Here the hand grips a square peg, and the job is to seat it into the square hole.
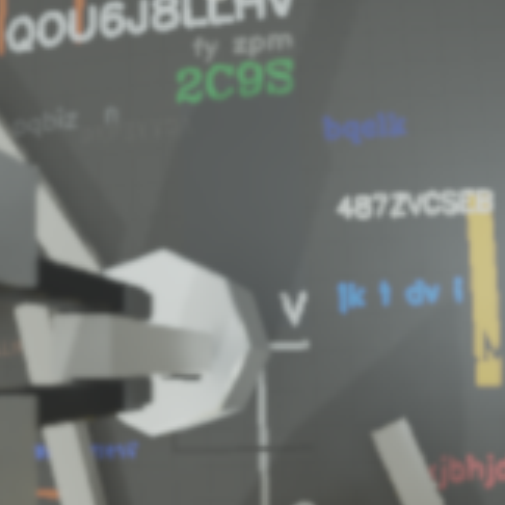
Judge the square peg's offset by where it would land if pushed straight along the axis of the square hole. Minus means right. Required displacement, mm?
3 mm
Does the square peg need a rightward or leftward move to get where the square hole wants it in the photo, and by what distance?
Leftward, 3 mm
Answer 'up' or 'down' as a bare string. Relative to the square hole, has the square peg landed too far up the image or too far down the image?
up
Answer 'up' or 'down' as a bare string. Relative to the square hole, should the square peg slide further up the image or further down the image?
down
